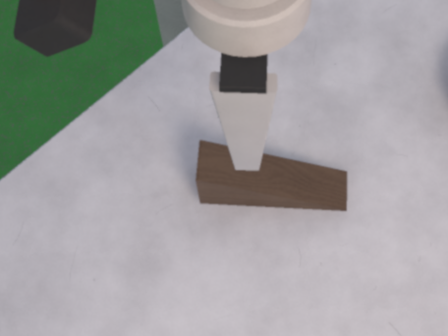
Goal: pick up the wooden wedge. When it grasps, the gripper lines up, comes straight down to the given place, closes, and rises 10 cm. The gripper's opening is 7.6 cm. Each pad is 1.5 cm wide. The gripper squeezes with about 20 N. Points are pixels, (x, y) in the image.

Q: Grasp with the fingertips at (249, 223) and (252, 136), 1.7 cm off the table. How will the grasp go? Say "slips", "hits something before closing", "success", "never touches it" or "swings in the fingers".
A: success
